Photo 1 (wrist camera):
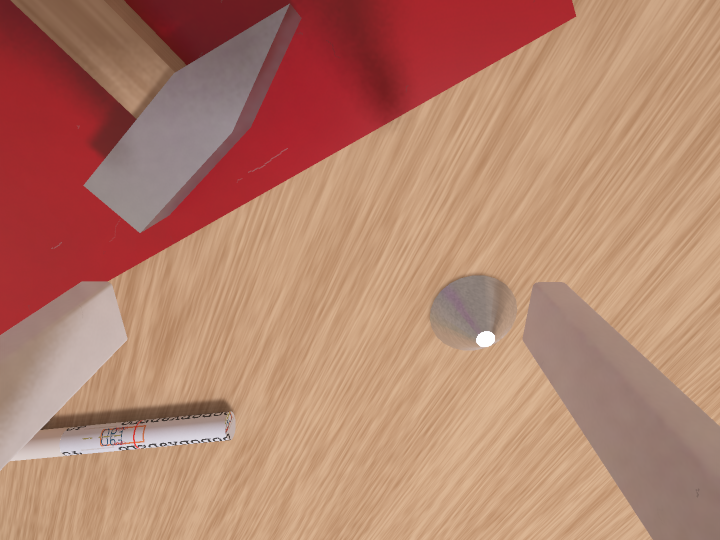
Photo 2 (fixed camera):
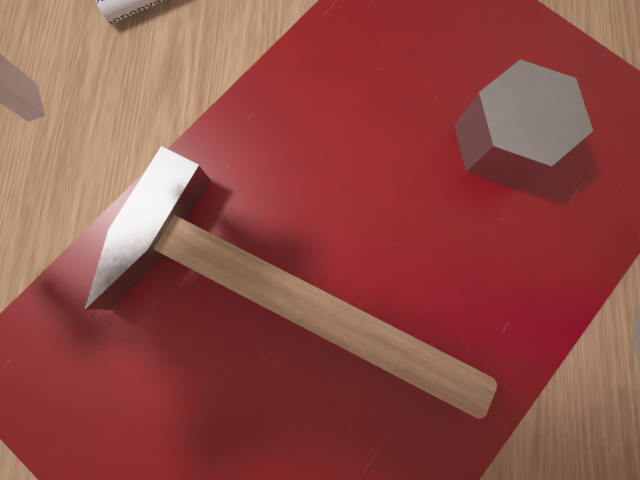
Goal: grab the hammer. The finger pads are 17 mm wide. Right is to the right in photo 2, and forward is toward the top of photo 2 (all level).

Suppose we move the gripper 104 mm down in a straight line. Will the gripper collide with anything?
Yes.
